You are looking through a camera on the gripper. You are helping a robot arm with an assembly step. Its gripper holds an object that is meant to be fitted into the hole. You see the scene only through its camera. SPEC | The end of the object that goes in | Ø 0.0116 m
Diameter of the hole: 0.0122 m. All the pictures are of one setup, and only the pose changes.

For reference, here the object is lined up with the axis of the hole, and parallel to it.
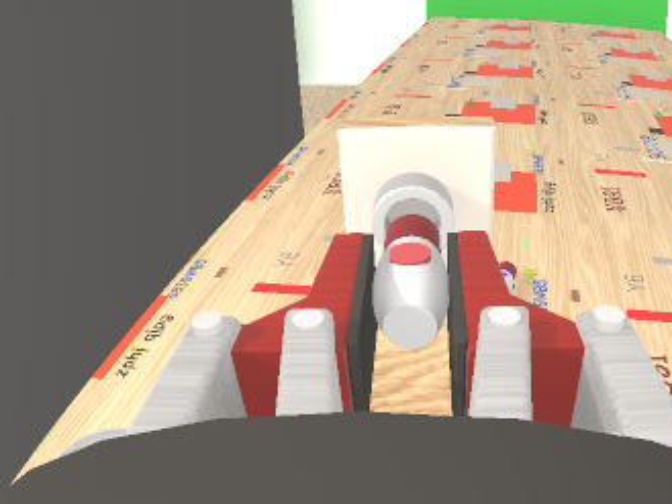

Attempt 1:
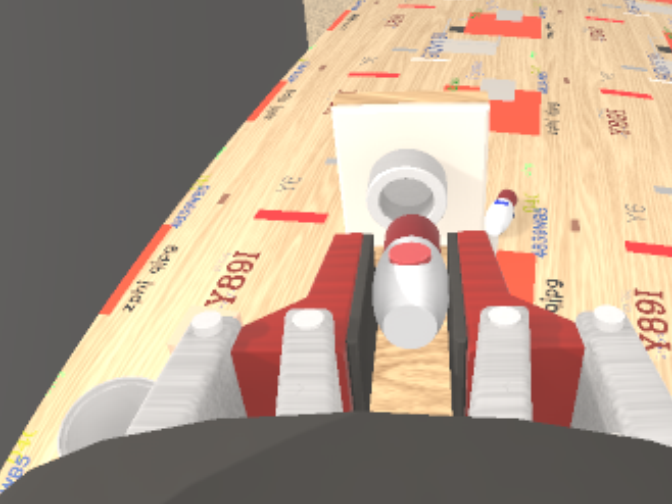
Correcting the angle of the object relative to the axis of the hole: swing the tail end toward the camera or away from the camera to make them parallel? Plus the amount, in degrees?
Away, 10°
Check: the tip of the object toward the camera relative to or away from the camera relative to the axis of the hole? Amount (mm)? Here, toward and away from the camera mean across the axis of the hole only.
Away, 1.4 mm
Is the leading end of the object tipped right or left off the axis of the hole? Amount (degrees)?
0°

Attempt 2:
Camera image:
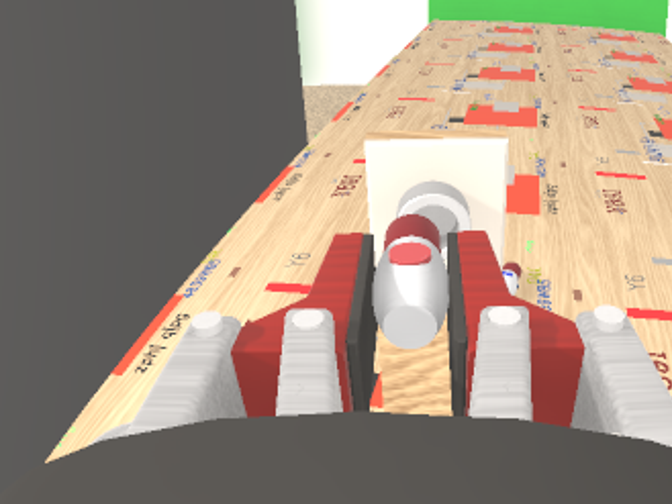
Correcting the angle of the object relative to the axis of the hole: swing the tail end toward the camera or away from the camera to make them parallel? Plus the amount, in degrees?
0°
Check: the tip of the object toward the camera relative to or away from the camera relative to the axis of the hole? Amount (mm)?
Toward, 6.8 mm
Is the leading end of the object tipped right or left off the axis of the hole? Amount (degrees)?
0°

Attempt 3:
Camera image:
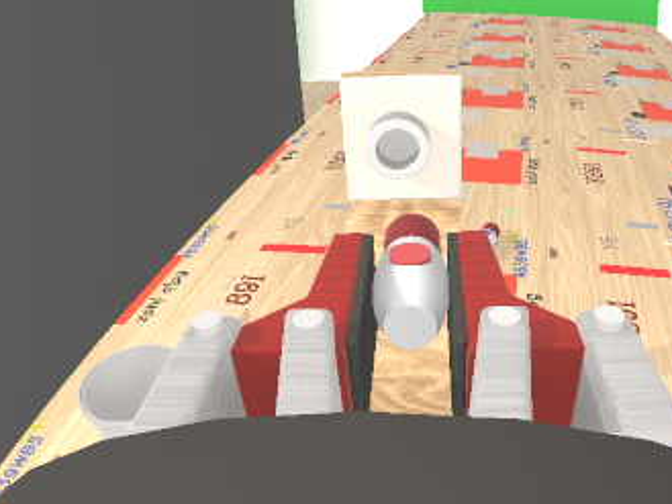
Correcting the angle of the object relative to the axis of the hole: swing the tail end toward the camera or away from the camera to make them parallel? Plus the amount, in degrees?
0°
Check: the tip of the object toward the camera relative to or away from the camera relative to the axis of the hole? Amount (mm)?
Away, 0.8 mm
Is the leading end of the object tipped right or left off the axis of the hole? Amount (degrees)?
0°

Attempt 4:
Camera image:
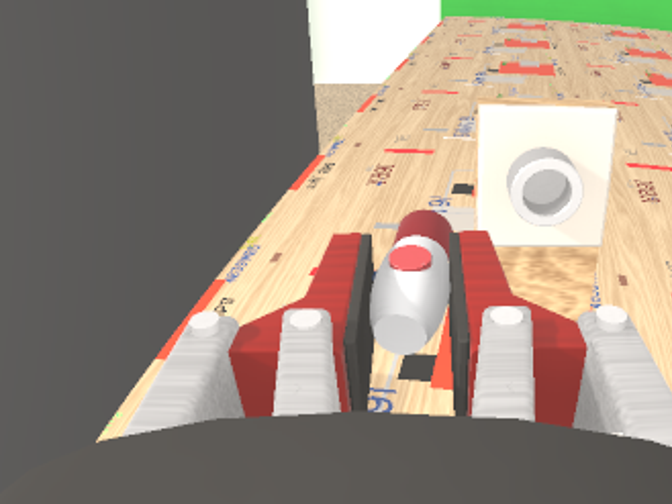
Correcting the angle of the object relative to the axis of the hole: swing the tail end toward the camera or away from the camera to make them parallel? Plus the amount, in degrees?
Toward, 4°
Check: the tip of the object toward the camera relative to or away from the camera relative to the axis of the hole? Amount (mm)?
Toward, 7.7 mm
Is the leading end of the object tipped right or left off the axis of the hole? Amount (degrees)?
Right, 9°

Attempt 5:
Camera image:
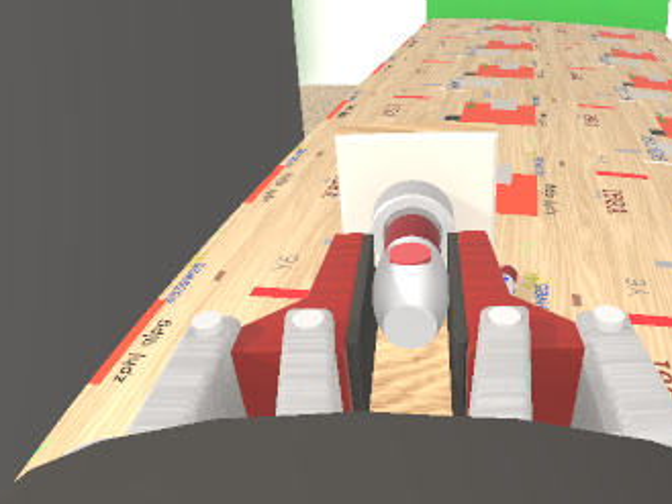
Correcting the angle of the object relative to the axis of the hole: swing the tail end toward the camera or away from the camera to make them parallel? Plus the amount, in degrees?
0°
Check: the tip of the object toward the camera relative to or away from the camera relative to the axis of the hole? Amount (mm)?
Toward, 0.1 mm
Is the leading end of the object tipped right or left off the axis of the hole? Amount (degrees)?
0°

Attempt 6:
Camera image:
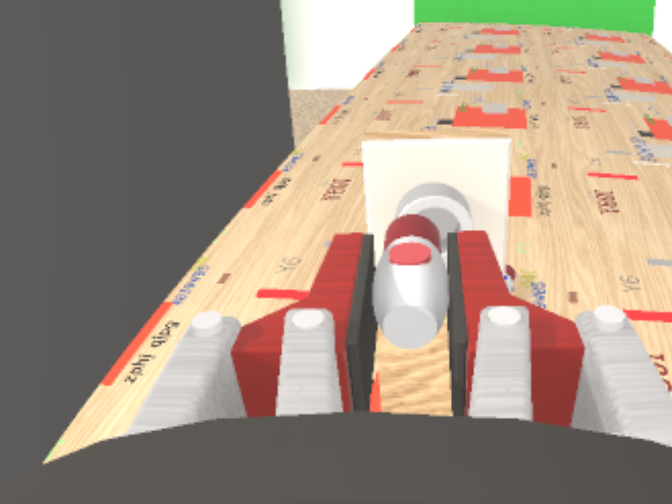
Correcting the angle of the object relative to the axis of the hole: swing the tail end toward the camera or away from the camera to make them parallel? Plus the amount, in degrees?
0°
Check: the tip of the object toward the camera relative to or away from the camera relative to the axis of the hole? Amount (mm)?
Toward, 5.1 mm
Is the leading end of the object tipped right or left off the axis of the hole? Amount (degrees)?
Right, 1°

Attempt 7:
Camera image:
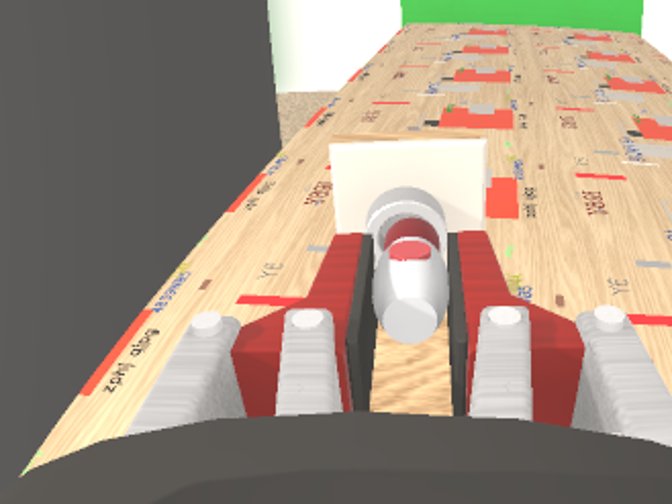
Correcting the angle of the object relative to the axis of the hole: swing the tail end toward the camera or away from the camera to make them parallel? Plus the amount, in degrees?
Away, 4°
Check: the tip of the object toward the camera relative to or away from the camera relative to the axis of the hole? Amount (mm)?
Toward, 1.7 mm
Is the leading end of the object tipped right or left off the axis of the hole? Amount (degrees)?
Right, 2°
